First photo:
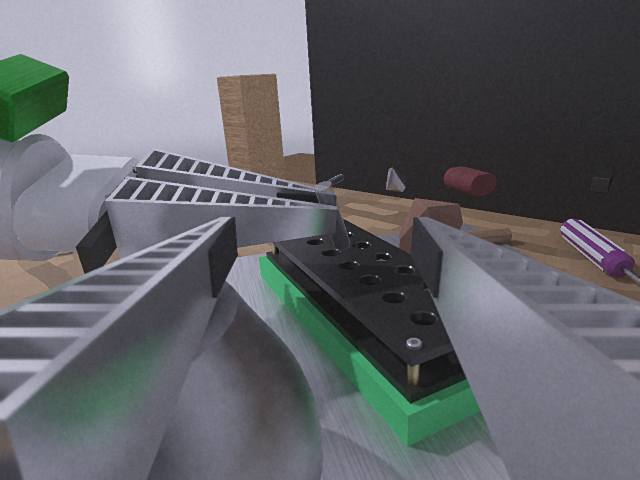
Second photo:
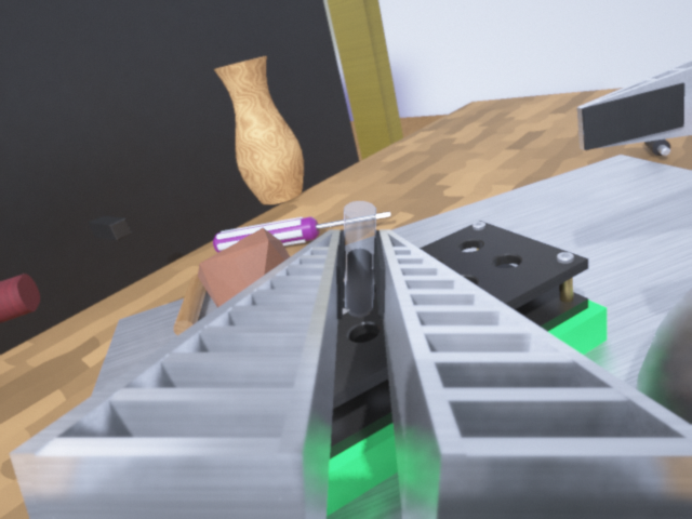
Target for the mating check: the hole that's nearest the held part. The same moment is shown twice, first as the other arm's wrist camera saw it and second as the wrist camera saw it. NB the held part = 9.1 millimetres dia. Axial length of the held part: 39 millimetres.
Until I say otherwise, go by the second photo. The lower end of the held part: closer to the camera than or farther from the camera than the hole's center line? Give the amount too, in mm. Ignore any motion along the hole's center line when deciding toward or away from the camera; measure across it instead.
3.0 mm closer
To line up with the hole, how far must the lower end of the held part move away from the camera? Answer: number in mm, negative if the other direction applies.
3.0
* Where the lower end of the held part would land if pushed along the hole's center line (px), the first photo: (343,266)
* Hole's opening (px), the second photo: (363,332)
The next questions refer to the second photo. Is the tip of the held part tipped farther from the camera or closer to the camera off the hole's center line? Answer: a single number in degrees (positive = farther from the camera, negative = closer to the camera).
15
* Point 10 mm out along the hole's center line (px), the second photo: (357,308)
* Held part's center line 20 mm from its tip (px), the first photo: (333,217)
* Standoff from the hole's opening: 11.7 mm
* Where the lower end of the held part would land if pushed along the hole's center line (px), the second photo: (366,336)
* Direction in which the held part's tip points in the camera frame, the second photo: [0.00, 0.77, 0.64]
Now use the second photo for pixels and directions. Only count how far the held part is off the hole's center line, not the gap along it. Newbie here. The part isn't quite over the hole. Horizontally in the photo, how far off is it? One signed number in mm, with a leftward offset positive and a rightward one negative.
-0.7 mm
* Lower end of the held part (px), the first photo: (342,246)
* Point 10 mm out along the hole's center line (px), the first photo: (348,248)
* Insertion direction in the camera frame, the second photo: [0.22, 0.88, 0.43]
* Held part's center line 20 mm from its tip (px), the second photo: (359,262)
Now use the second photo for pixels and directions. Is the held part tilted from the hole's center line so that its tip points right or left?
Left
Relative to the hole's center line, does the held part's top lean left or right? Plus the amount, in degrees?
10 deg right
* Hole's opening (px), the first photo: (348,265)
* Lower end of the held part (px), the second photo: (359,308)
